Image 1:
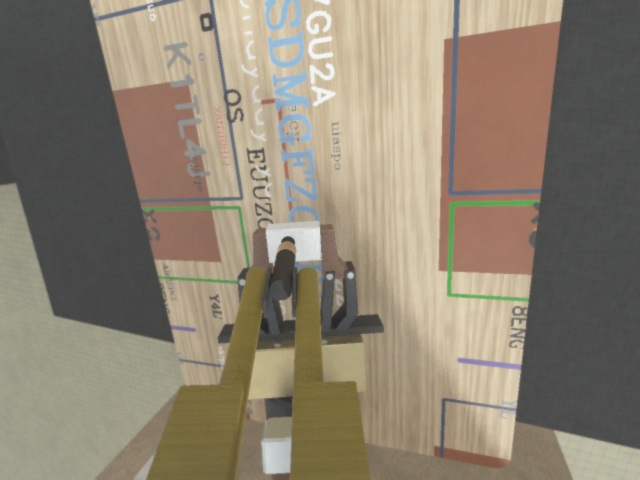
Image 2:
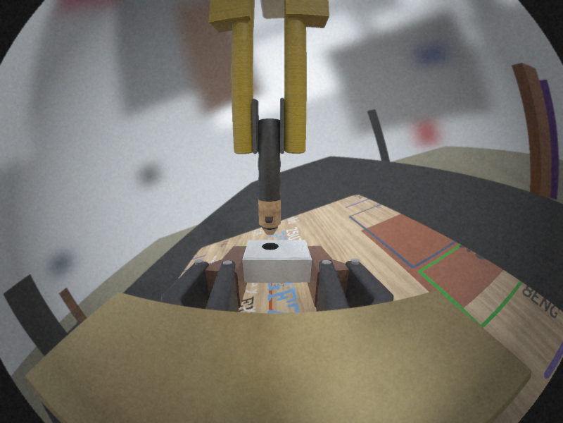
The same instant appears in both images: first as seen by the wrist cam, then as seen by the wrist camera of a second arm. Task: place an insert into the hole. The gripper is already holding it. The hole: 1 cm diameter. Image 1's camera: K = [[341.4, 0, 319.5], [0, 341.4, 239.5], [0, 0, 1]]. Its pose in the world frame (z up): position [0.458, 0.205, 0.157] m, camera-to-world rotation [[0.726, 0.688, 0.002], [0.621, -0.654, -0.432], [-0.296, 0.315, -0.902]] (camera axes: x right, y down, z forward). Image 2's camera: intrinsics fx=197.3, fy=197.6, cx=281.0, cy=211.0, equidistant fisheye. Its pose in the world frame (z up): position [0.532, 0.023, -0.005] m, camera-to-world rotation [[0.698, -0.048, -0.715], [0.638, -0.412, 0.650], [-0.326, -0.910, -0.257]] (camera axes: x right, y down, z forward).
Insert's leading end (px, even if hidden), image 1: [287, 246]
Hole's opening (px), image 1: [288, 242]
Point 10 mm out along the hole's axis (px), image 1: [287, 247]
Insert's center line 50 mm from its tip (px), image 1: [282, 278]
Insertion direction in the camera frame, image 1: [-0.04, -0.33, 0.94]
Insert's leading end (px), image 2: [270, 233]
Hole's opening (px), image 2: [270, 246]
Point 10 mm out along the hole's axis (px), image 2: [270, 230]
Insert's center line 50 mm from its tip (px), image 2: [269, 145]
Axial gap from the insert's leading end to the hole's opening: 8.3 mm
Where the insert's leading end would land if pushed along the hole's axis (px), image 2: [270, 246]
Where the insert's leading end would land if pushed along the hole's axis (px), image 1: [288, 242]
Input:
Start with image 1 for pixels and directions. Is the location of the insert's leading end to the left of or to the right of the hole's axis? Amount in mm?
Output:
0.0 mm
